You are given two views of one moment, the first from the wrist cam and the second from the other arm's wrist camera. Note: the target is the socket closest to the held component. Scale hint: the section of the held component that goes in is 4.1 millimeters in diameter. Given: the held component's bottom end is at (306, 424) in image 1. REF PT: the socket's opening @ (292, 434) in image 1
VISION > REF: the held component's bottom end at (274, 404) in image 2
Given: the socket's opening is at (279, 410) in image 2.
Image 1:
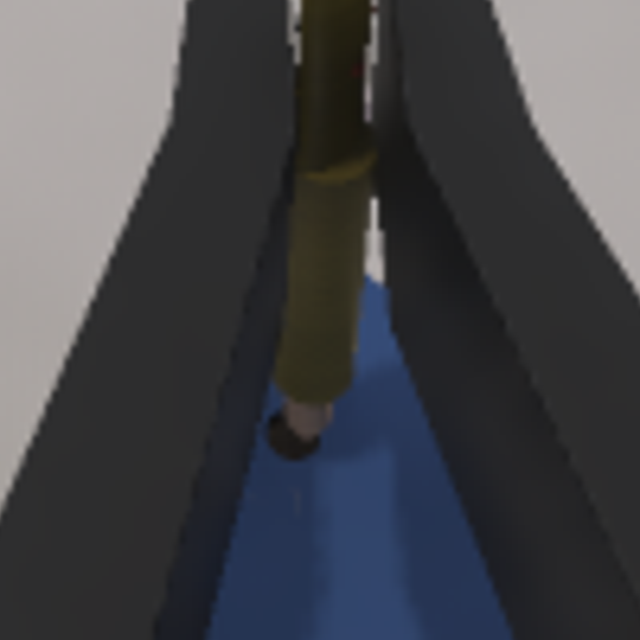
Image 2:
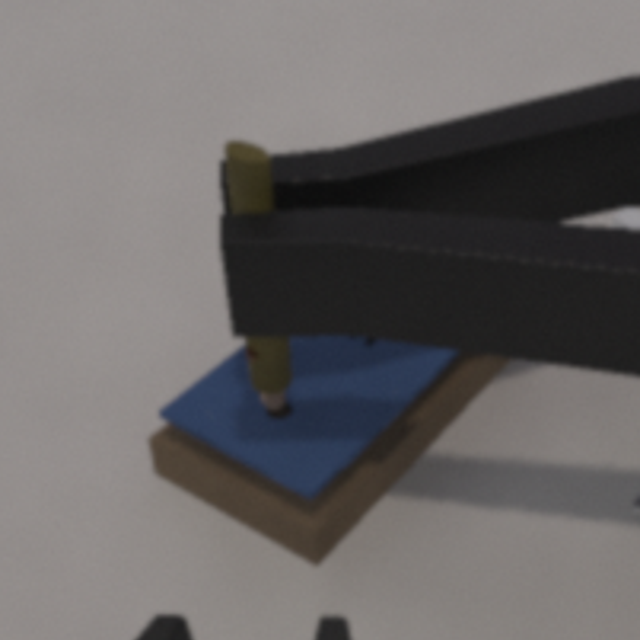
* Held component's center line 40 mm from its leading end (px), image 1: (334, 38)
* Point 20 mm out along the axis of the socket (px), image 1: (316, 250)
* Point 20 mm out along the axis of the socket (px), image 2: (271, 324)
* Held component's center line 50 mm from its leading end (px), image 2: (249, 173)
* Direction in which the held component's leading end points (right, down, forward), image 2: [-0.09, 0.76, 0.65]
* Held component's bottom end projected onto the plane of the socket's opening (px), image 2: (274, 405)
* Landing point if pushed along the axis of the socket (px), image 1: (306, 426)

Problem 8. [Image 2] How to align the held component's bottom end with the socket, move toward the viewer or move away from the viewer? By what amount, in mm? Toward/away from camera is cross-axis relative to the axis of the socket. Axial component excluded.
Toward, 1 mm

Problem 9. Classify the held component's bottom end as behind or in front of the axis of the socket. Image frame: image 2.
Behind

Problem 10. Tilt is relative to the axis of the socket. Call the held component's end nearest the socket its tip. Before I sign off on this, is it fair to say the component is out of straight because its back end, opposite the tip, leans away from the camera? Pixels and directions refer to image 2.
No
